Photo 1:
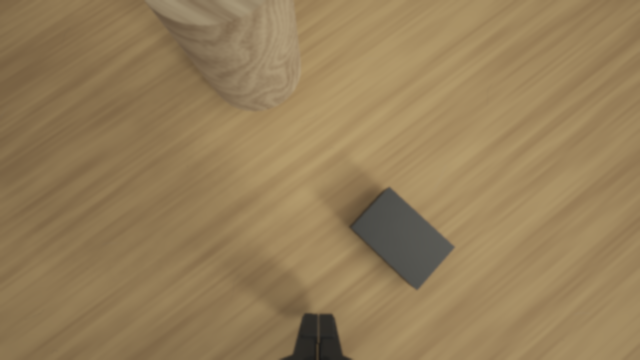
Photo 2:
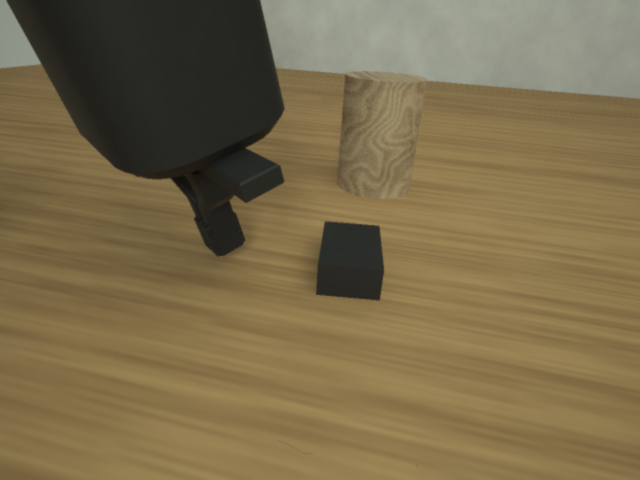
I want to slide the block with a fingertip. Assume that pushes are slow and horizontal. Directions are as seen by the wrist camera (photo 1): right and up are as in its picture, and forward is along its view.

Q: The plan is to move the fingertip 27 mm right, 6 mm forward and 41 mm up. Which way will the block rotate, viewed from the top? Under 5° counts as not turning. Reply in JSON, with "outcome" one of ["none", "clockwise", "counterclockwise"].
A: {"outcome": "clockwise"}

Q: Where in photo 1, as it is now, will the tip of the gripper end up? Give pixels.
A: [379, 228]

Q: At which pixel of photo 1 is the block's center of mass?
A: [398, 236]

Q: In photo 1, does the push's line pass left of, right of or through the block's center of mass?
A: Left of it

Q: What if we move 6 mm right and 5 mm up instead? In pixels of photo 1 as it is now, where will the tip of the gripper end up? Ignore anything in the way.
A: [332, 314]
